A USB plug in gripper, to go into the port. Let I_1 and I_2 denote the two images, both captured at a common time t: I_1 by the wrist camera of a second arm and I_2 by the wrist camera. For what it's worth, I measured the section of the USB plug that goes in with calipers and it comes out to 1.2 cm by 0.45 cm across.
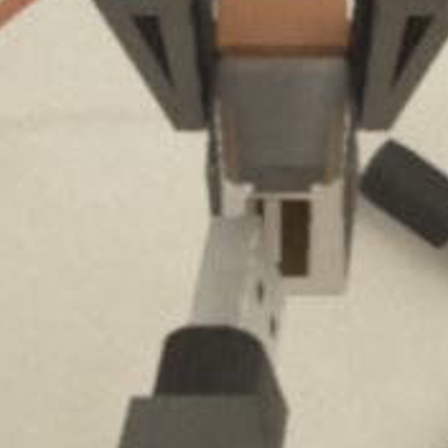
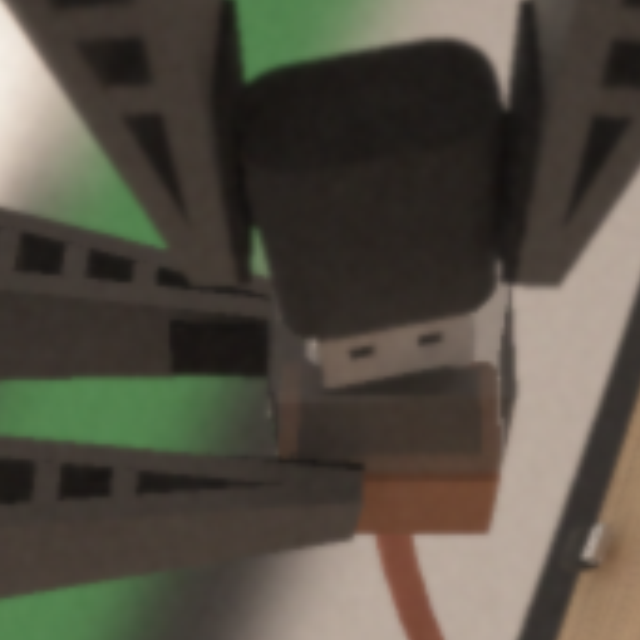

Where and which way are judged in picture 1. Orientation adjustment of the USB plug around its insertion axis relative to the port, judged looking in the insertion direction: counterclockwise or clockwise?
clockwise
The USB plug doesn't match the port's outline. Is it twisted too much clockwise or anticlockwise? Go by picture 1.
anticlockwise
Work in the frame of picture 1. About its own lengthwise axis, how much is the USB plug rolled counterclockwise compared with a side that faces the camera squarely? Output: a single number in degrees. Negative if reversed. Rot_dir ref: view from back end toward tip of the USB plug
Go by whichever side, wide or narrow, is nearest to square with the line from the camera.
18.7
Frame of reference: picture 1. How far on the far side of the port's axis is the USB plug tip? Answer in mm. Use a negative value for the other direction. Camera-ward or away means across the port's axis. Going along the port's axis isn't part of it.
0
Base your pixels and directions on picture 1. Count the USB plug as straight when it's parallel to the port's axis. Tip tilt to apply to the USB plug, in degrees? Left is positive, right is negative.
+7.2°
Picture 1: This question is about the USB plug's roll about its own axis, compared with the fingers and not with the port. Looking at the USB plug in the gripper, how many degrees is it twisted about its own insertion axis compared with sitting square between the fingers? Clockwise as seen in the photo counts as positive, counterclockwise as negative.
-11.3°
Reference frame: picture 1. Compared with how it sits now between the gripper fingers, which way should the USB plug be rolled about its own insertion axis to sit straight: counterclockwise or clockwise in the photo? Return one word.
clockwise
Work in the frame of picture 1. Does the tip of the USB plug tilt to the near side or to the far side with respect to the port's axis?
Far side
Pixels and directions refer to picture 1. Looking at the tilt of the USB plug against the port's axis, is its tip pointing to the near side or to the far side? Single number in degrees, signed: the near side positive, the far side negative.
-3.0
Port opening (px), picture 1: (282, 239)
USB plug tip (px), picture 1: (250, 256)
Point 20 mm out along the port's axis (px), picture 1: (282, 447)
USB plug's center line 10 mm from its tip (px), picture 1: (233, 352)
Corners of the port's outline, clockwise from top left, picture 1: (252, 198), (312, 198), (308, 277), (256, 277)
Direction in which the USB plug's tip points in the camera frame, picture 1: [0.12, -0.86, 0.50]
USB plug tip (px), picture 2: (393, 350)
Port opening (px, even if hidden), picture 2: (392, 332)
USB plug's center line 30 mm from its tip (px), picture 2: (372, 143)
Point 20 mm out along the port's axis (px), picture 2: (395, 180)
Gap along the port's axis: 2 mm
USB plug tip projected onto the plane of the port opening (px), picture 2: (392, 362)
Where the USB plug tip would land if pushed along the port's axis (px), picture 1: (251, 240)
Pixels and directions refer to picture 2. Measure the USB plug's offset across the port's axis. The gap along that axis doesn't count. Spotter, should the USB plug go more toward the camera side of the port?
No
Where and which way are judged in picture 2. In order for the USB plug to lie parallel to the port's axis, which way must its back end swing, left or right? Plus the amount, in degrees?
Right, 3.0°
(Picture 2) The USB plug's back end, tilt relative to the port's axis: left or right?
Left
